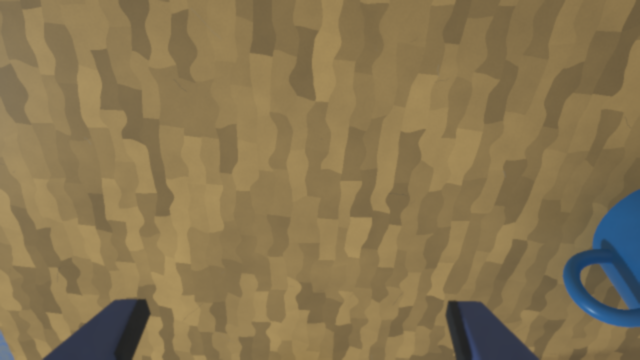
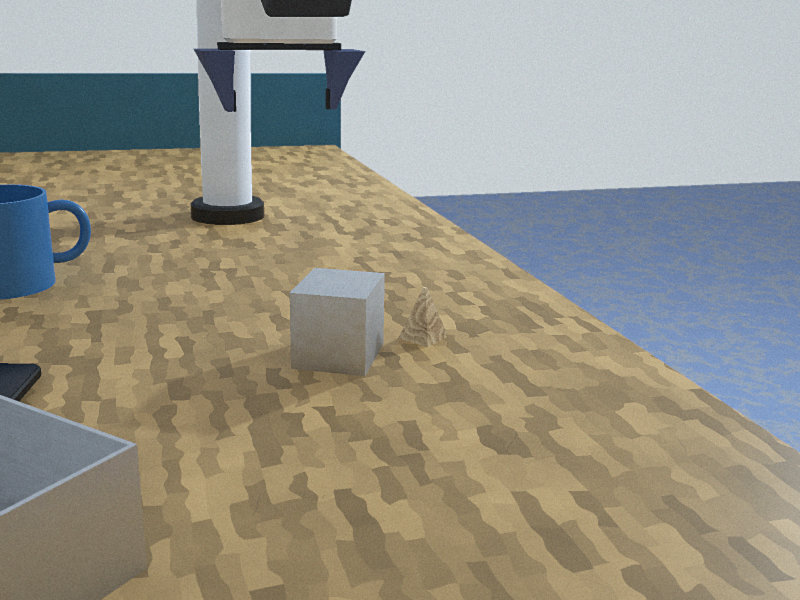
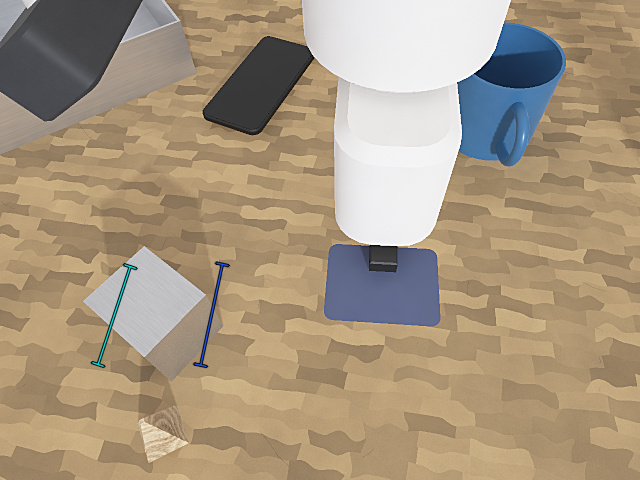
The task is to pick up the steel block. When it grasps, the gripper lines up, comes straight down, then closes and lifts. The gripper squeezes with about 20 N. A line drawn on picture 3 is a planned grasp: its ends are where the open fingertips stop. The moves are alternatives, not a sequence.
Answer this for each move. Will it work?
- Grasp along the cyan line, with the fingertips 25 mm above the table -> No
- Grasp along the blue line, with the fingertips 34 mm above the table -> No
